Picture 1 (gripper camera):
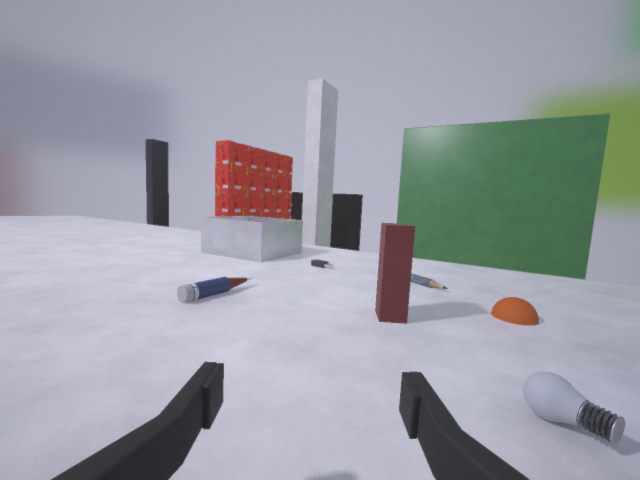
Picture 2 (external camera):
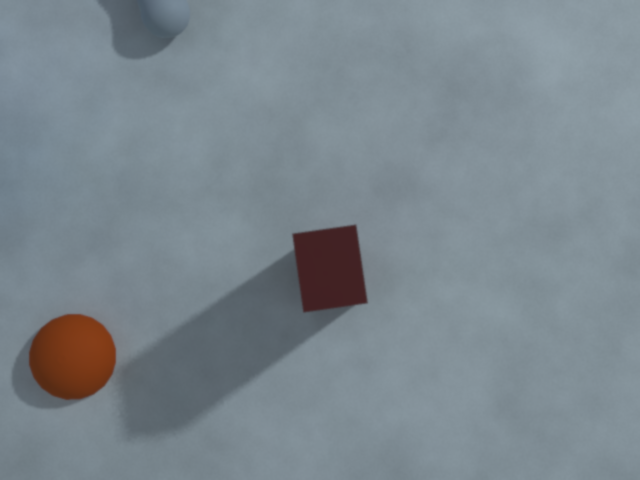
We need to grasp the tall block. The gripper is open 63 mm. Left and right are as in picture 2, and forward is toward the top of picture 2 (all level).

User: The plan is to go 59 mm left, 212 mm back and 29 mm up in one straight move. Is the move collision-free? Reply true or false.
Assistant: false
